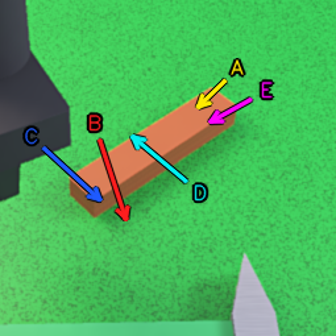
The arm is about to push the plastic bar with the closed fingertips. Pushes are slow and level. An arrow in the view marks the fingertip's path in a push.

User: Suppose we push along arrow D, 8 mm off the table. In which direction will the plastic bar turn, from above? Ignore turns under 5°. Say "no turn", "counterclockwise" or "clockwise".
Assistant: clockwise
